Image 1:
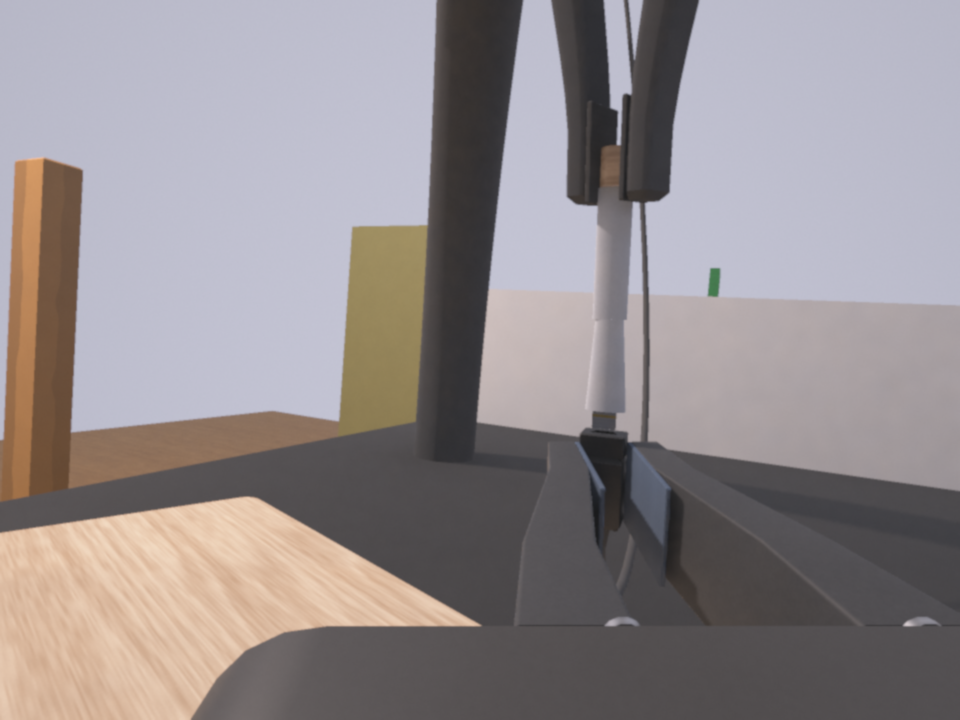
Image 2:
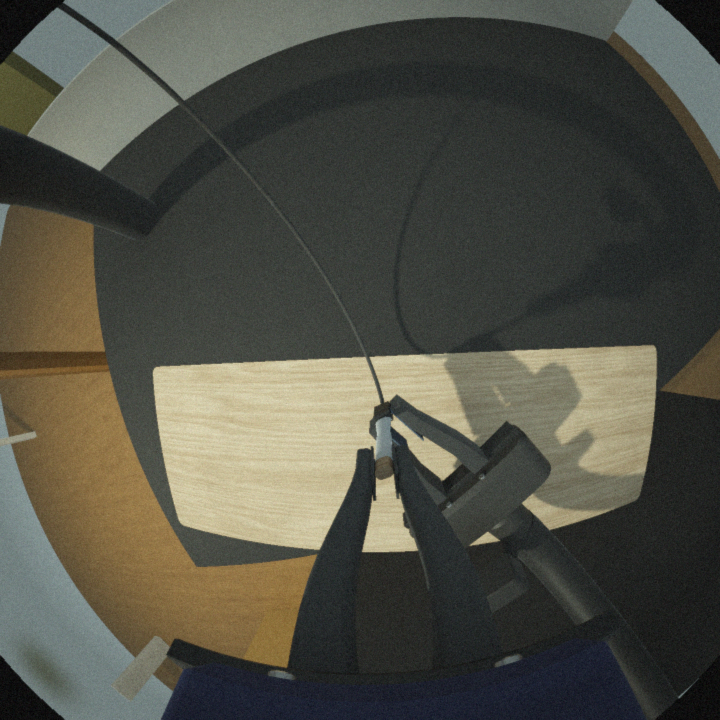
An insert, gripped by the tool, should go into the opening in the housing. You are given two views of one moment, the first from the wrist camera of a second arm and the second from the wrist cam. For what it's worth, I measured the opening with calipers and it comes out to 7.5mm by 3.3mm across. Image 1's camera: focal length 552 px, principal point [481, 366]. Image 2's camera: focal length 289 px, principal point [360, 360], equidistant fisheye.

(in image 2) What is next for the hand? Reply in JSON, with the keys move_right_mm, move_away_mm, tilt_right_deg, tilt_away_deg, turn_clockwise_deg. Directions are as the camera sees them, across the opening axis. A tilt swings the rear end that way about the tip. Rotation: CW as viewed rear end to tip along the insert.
{"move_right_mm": 0.0, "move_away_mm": 0.0, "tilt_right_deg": 0, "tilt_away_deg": 0, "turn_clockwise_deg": 0}

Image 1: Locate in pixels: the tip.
[604, 428]

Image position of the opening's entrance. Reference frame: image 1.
[604, 432]

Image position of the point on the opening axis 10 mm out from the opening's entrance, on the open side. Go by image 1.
[605, 396]

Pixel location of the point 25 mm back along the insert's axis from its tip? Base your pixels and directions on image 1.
[608, 336]

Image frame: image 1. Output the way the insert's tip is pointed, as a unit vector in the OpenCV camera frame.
[-0.02, 0.99, 0.12]

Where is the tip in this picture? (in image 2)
[383, 419]

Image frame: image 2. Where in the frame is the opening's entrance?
[383, 418]

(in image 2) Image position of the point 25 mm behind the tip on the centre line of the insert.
[383, 432]

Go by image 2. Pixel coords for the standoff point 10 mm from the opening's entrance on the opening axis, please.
[383, 423]

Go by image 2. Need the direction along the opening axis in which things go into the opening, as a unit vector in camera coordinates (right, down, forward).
[0.07, -0.12, 0.99]

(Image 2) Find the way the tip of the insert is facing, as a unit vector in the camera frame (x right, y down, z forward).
[0.07, -0.12, 0.99]

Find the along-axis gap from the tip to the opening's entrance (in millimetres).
1.1 mm

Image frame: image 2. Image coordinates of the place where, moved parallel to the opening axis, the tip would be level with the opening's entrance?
[383, 418]

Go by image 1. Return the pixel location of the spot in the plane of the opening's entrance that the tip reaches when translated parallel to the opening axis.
[604, 432]
